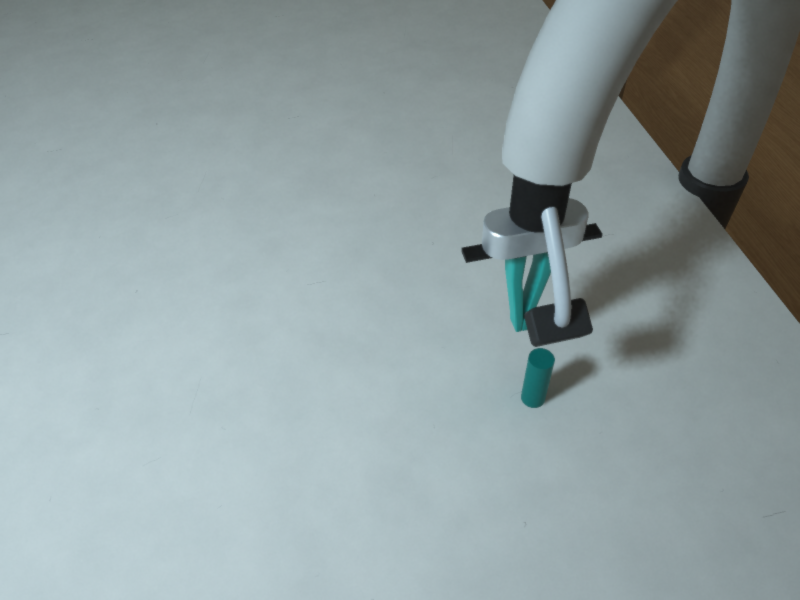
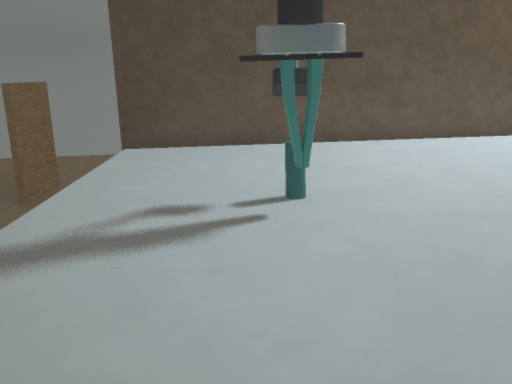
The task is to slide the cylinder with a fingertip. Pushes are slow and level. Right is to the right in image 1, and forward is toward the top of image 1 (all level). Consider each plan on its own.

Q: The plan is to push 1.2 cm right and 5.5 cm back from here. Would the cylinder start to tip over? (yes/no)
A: yes

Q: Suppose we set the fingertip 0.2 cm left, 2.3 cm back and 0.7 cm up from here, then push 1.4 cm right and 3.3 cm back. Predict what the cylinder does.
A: It starts to tip over.

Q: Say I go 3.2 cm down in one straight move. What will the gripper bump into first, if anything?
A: Nothing

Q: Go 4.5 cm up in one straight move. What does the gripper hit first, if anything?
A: Nothing
